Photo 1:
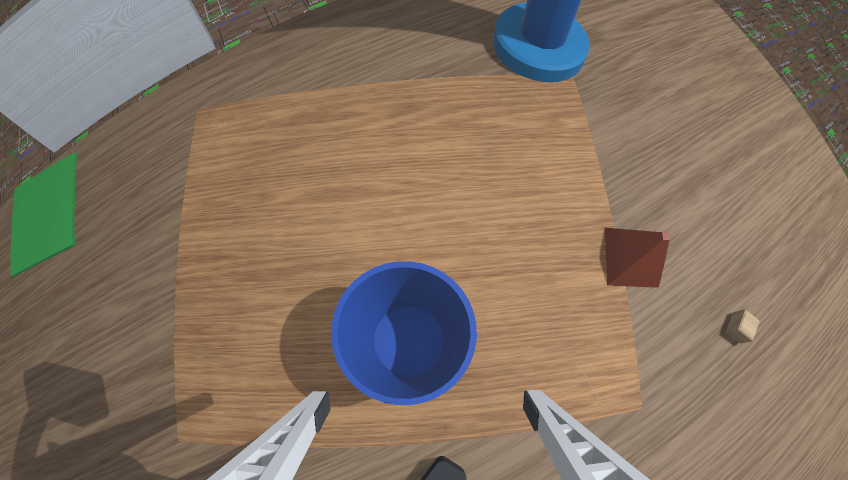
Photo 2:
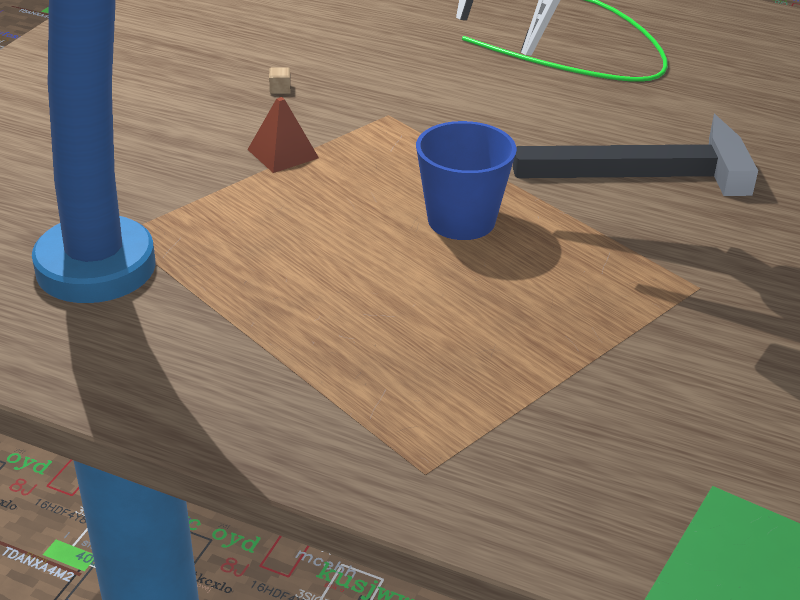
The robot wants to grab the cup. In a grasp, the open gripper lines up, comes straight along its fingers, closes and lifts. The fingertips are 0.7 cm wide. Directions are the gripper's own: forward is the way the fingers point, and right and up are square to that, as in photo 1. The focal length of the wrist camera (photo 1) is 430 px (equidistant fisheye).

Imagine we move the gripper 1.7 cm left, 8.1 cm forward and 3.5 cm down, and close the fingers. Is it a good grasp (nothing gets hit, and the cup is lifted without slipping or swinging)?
No

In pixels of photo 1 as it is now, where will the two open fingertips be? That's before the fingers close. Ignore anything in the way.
[335, 398] and [457, 400]

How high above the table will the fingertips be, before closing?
6.1 cm
